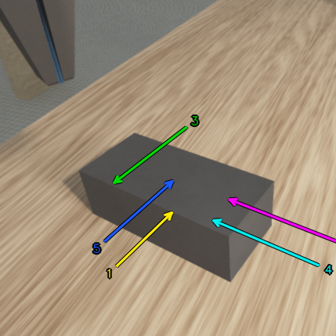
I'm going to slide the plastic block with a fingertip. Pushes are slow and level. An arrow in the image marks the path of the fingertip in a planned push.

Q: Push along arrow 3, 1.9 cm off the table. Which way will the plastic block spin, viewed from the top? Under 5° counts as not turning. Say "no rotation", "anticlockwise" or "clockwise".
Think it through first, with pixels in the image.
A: The push goes from (186, 127) to (114, 182).
In the image, it goes mostly left.
The center of mass is at (176, 198).
The push's line passes above the center of mass.
Pushing left, above the center of mass, turns it counterclockwise.
Answer: anticlockwise
